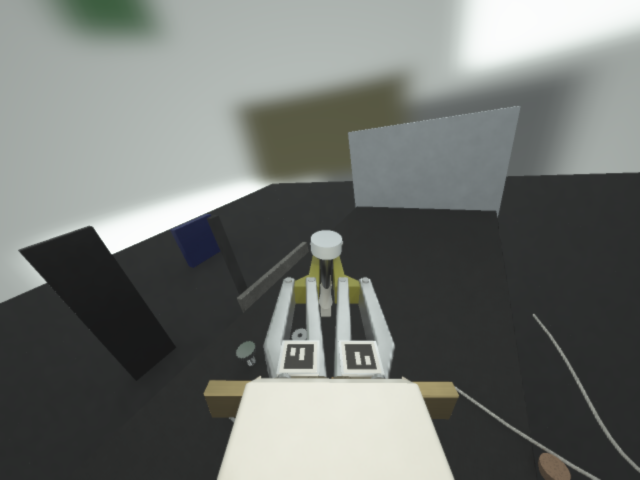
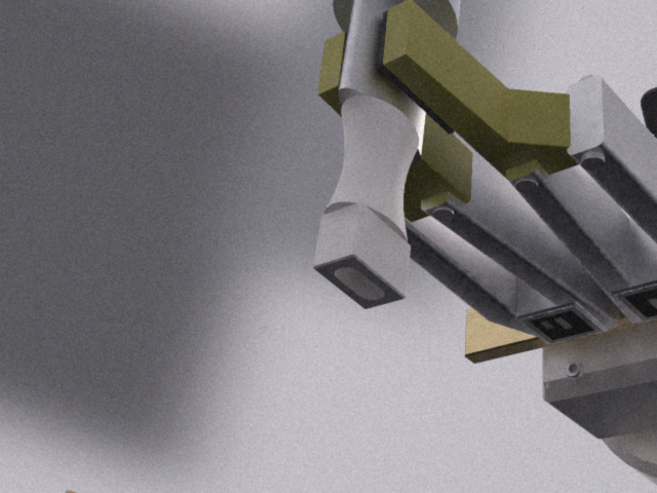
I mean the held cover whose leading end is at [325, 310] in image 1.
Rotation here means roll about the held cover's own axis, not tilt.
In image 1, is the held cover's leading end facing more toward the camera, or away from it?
Away
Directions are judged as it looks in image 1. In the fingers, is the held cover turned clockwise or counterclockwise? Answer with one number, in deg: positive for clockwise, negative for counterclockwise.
-2
